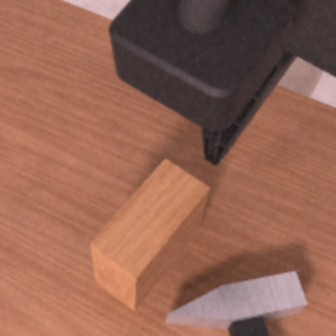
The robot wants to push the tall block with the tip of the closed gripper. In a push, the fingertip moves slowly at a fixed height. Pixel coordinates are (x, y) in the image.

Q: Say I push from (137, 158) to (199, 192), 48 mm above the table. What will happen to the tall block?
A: It slides, and turns clockwise by about 40° (seen from above).
